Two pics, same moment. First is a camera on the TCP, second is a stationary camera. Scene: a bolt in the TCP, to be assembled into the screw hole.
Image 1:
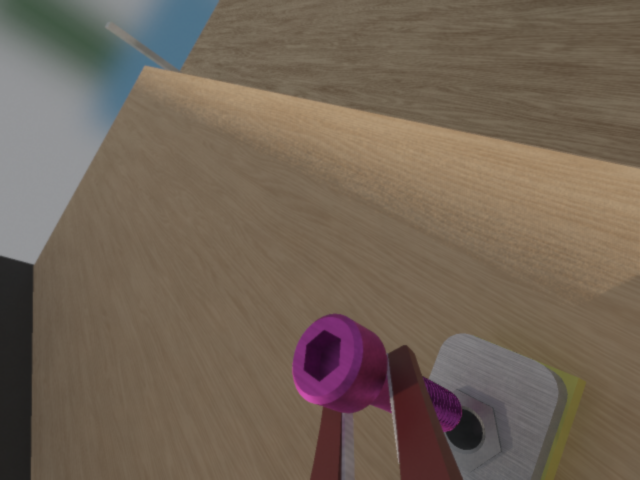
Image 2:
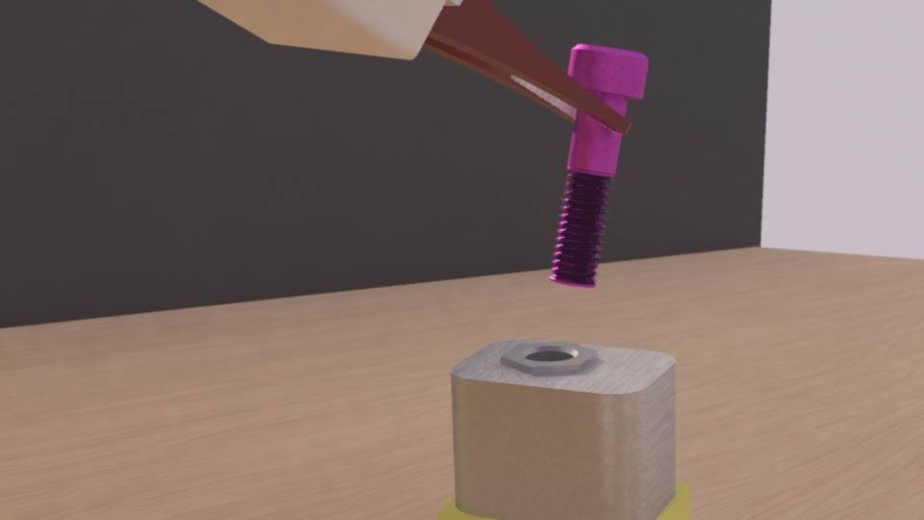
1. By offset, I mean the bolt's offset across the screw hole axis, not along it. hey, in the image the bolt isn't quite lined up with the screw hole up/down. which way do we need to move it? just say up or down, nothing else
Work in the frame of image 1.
down
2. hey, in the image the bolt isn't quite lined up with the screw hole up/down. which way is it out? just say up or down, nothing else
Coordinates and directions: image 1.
up
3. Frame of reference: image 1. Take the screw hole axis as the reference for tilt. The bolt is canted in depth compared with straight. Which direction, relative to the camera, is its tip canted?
Toward the camera
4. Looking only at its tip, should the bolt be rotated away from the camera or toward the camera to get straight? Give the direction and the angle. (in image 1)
Away from the camera, 4°
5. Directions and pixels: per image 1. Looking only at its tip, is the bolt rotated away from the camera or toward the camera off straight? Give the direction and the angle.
Toward the camera, 4°
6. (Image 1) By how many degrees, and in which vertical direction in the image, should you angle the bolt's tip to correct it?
11° up
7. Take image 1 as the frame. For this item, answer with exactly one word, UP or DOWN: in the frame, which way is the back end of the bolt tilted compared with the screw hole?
UP
